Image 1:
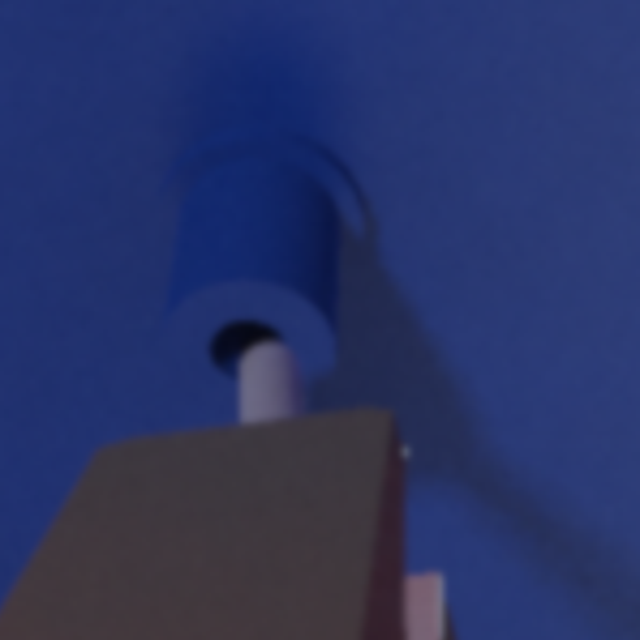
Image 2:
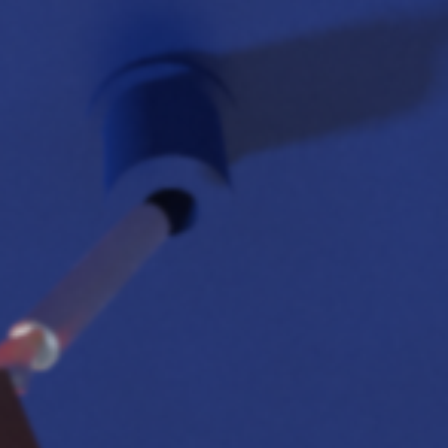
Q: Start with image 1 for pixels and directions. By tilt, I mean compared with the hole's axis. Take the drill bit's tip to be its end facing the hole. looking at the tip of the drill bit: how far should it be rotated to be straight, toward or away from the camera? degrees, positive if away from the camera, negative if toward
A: -24°
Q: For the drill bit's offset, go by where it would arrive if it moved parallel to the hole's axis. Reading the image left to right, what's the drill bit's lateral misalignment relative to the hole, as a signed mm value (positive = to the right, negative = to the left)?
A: +2.0 mm
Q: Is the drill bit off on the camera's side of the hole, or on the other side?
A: the camera's side
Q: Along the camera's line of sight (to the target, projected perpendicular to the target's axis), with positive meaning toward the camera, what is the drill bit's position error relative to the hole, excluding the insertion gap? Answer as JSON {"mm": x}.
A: {"mm": 3.5}
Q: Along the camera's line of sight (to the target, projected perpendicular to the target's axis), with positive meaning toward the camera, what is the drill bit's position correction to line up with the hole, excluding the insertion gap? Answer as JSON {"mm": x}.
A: {"mm": -3.5}
